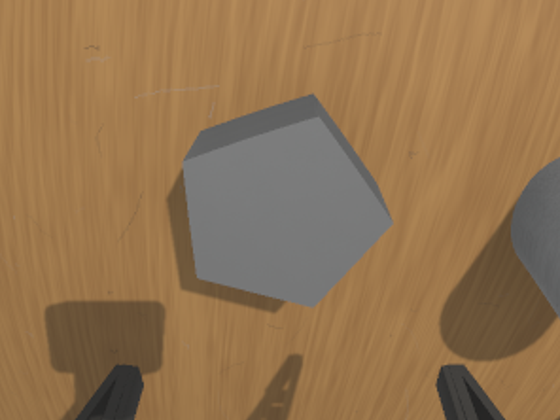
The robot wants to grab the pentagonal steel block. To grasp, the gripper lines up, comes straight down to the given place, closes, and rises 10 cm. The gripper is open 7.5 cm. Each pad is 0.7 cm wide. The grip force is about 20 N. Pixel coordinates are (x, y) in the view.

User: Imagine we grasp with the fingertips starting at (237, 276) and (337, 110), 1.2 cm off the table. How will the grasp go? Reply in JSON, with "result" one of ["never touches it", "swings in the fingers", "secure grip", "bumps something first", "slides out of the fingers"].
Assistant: {"result": "secure grip"}
